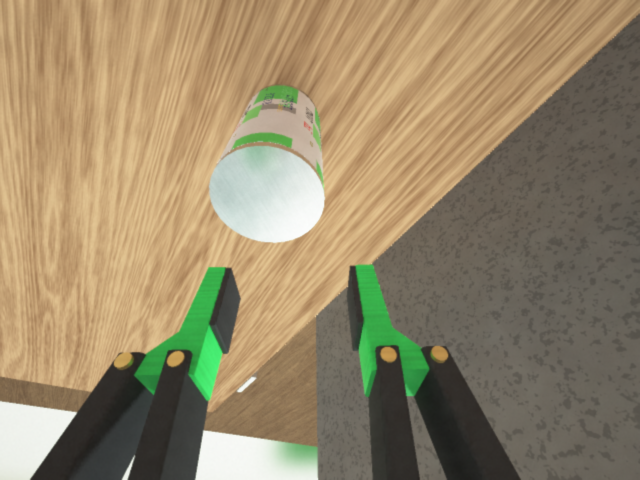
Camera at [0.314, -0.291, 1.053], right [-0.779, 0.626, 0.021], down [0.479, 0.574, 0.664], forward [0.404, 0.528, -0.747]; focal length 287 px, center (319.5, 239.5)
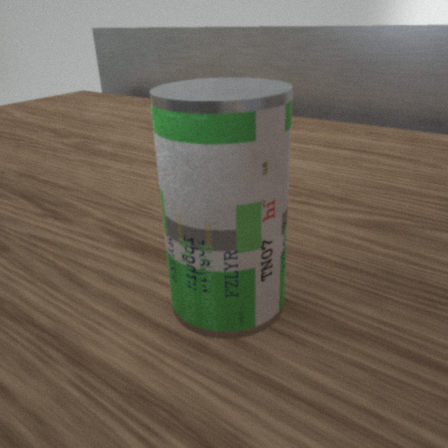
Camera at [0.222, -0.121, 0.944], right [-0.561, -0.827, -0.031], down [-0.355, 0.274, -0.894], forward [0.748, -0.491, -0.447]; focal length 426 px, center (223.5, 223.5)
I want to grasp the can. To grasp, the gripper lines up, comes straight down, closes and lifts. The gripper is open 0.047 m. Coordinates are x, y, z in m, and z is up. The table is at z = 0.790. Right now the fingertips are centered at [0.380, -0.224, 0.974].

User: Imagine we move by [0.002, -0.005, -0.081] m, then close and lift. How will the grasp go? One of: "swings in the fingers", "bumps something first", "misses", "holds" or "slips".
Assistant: bumps something first

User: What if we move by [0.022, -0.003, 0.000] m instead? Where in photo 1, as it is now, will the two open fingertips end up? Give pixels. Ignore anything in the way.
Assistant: [199, 301] and [304, 299]

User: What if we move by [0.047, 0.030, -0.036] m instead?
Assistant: [235, 293] and [309, 292]

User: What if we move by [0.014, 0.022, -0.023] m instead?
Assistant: [260, 280] and [347, 279]

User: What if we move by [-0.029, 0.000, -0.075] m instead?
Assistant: [295, 161] and [376, 160]

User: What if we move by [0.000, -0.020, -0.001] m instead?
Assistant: [196, 254] and [317, 253]

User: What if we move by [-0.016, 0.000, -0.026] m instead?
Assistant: [269, 226] and [370, 225]

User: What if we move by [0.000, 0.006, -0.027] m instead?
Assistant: [256, 247] and [349, 245]

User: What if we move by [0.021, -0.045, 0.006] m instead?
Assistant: [93, 258] and [227, 256]
